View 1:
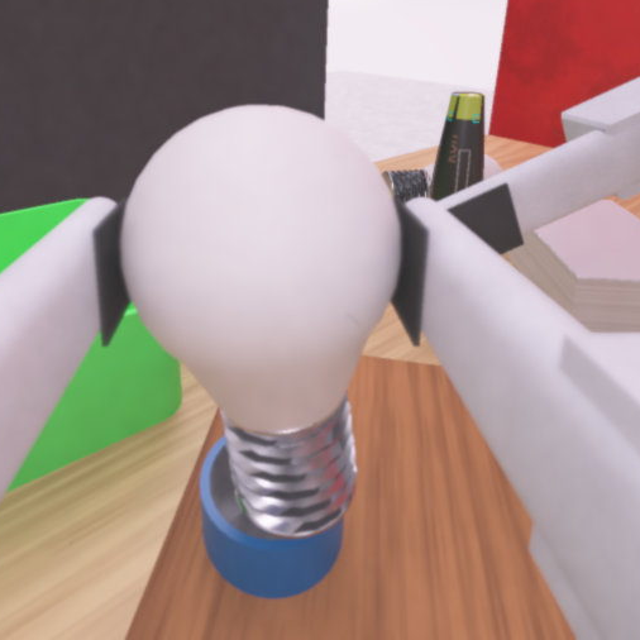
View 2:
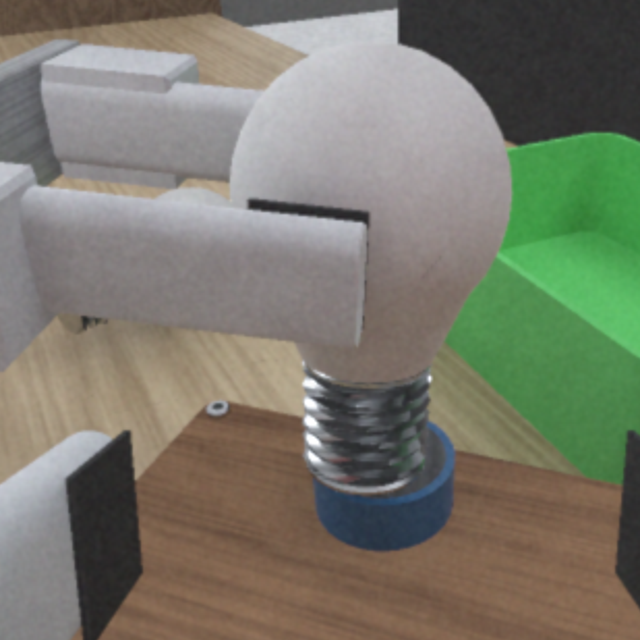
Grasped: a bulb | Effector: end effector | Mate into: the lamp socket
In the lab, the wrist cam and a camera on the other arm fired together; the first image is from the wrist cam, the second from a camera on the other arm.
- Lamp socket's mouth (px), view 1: (272, 476)
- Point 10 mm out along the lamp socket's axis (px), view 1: (272, 440)
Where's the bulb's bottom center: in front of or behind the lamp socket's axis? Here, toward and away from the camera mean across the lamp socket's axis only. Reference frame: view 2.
In front
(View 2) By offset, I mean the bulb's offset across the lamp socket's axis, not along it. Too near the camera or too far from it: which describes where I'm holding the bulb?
Too near the camera.
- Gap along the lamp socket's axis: 2 mm
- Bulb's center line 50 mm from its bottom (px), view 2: (370, 229)
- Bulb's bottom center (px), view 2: (365, 462)
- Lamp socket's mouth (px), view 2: (382, 454)
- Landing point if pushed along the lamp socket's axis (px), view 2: (365, 468)
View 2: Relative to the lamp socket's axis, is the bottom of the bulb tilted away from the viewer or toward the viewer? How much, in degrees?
Toward, 7 deg
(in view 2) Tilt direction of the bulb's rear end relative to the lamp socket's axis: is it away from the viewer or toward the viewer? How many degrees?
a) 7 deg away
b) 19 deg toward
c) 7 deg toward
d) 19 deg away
a
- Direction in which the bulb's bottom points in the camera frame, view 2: [-0.03, 0.87, 0.50]
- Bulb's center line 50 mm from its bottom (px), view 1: (265, 270)
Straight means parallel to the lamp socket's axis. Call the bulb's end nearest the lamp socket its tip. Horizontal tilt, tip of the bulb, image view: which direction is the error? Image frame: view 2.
Left
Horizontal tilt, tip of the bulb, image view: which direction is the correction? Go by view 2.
Right
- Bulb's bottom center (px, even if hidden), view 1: (296, 483)
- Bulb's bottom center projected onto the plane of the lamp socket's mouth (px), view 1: (295, 488)
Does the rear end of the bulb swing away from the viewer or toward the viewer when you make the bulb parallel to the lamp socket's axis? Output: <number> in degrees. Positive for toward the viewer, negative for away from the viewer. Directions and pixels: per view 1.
2
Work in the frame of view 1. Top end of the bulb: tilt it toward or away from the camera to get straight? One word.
toward
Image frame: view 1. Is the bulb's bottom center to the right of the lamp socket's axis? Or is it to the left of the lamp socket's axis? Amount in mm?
Right, 5 mm
